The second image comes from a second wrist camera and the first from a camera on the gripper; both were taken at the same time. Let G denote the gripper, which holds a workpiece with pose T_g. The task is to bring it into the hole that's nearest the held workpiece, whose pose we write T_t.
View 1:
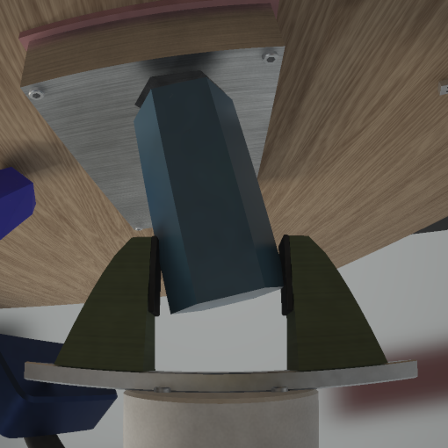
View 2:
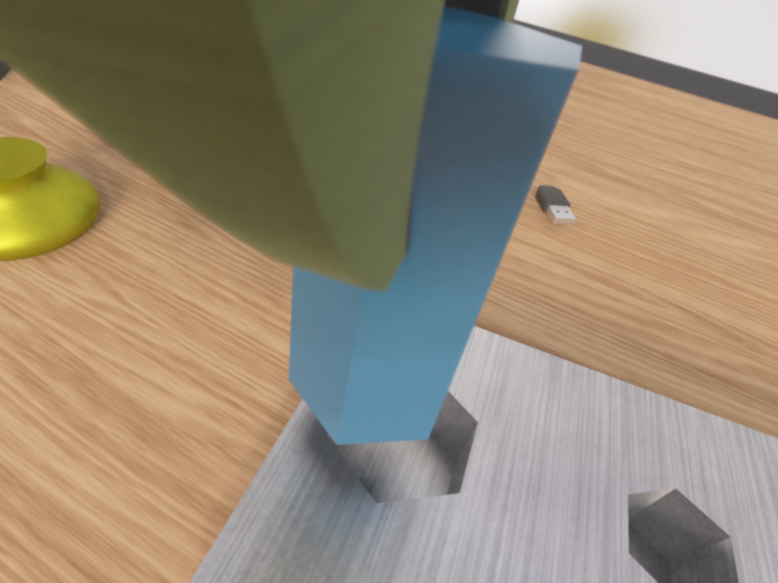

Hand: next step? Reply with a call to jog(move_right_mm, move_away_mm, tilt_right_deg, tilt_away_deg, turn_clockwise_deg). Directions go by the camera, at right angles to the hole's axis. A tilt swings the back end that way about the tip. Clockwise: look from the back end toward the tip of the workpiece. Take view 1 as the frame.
jog(-0.9, 11.6, -6, 0, 0)
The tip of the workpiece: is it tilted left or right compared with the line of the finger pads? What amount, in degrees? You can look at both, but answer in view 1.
Left, 13 degrees
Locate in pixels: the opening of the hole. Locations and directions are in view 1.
(179, 98)
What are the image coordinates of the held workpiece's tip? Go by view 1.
(182, 109)
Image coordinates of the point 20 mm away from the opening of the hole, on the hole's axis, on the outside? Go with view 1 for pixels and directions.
(183, 135)
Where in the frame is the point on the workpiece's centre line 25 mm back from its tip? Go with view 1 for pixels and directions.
(196, 163)
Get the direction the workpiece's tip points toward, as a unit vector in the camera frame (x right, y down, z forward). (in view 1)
[-0.23, -0.94, 0.25]
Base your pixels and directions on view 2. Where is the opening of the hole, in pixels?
(405, 428)
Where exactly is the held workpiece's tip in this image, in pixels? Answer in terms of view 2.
(372, 377)
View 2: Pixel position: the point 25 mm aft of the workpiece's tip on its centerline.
(389, 302)
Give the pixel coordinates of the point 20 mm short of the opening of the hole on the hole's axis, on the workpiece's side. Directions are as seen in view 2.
(419, 387)
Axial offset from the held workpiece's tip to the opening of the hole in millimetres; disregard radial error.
14 mm
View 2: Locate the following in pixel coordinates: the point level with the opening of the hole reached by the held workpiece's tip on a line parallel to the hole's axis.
(367, 407)
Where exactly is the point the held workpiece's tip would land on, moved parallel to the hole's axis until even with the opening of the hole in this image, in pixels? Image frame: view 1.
(180, 81)
